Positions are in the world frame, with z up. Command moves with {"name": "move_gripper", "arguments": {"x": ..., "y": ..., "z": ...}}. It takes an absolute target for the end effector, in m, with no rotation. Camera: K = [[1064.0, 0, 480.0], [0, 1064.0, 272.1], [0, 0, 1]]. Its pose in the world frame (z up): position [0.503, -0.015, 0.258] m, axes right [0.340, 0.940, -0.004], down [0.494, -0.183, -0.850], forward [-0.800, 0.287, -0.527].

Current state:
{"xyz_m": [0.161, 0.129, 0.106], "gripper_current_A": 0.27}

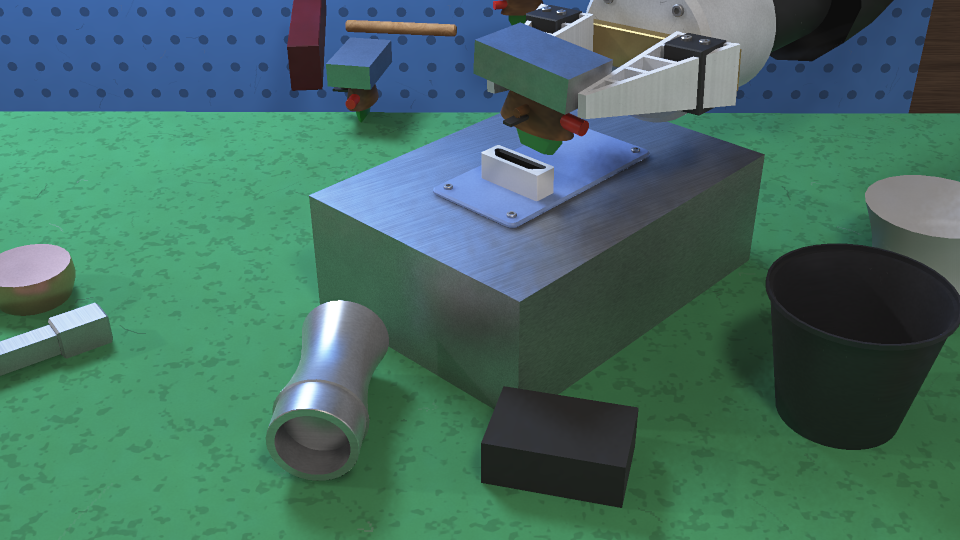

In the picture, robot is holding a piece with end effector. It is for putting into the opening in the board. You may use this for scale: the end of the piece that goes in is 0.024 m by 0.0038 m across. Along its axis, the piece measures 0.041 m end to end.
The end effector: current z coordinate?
0.106
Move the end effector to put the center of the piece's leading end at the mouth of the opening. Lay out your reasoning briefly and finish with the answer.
Now at [0.161, 0.129, 0.106]
Move by [-0.015, -0.001, -0.012]
x: 0.161 - 0.015 = 0.146
y: 0.129 - 0.001 = 0.128
z: 0.106 - 0.012 = 0.094
=> {"name": "move_gripper", "arguments": {"x": 0.146, "y": 0.128, "z": 0.094}}
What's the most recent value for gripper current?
0.27 A
